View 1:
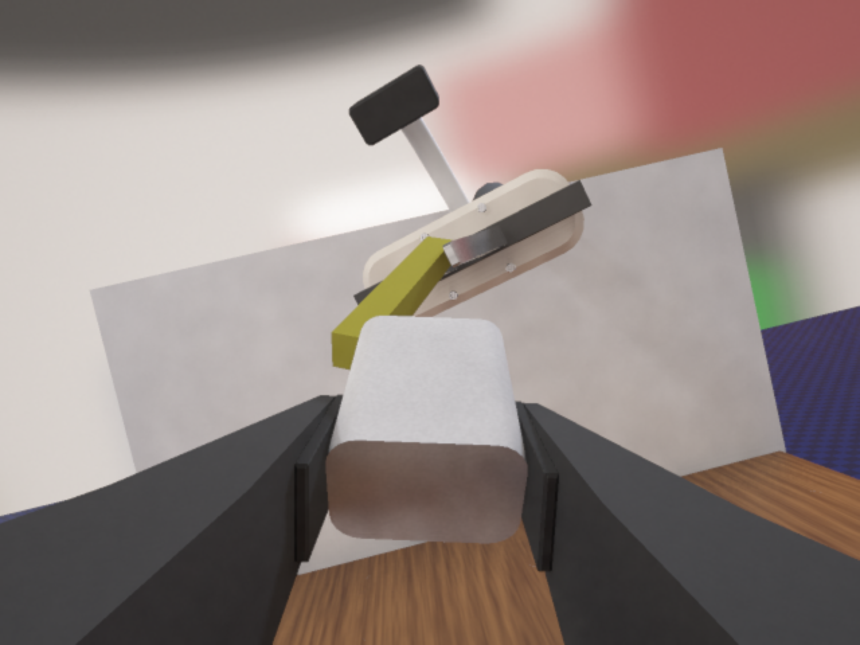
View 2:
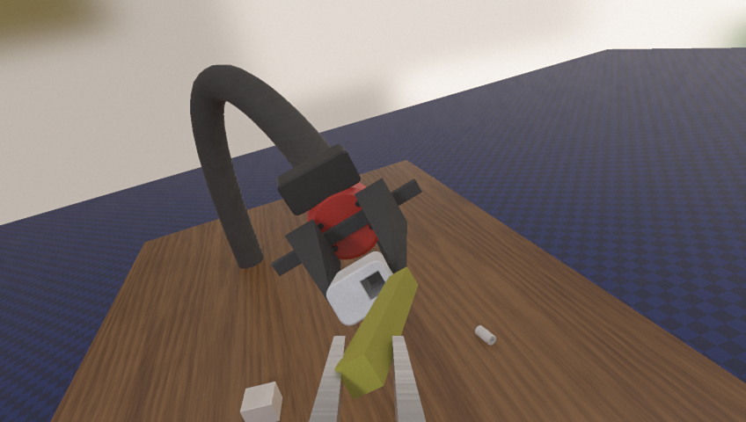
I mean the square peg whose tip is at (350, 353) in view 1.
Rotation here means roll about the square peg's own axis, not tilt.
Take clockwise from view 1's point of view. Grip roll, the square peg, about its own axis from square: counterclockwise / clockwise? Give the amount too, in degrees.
32° clockwise
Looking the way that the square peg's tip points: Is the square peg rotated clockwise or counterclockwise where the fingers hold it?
counterclockwise
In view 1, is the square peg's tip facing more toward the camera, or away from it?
toward
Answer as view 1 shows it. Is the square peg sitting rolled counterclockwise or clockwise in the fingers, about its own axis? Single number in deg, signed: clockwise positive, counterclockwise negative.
32
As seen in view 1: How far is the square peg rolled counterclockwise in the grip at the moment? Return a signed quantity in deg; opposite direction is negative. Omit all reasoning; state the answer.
-32
